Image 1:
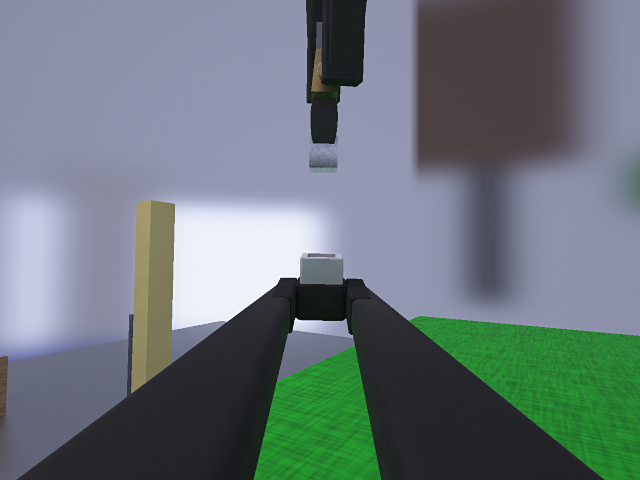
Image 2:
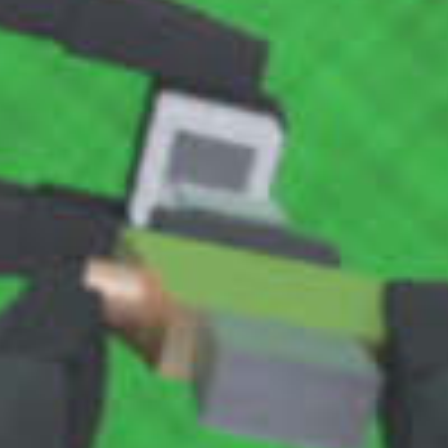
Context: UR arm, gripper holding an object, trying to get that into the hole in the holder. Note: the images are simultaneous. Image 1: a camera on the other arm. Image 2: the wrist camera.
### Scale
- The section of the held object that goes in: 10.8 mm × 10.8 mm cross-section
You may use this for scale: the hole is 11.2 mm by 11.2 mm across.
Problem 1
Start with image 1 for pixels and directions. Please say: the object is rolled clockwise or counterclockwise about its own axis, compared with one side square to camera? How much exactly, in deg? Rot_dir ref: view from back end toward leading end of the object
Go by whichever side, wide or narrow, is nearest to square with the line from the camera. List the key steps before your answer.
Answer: Across its leading end, its midline runs from (310, 169) to (336, 170)
Square to the camera, that would run from (310, 169) to (336, 170)
So it's rolled about 0°
Answer: 0 degrees
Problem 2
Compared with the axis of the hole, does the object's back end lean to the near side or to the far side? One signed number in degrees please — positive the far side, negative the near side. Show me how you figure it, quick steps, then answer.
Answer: If it were straight, the object would be seen about 96° from end-on
It's seen about 101° from end-on
Its back end leans 101 - 96 = 5° to the far side, so its leading end points to the near side
Answer: 5
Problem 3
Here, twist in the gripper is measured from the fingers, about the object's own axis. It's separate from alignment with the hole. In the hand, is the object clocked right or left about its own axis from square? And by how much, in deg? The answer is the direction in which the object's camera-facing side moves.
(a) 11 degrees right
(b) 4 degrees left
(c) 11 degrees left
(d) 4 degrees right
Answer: c
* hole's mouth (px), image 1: (321, 255)
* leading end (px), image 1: (323, 170)
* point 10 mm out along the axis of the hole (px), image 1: (322, 230)
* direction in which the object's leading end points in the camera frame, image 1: [-0.02, 1.00, -0.01]
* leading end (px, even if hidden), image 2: (214, 236)
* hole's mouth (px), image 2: (206, 179)
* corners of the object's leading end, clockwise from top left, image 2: (180, 182), (270, 201), (248, 289), (158, 272)
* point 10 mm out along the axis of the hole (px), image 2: (208, 194)
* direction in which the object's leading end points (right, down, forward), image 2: [-0.14, -0.19, 0.97]
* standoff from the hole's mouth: 33.8 mm
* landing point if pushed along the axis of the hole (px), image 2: (207, 178)
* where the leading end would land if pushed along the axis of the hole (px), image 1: (321, 255)
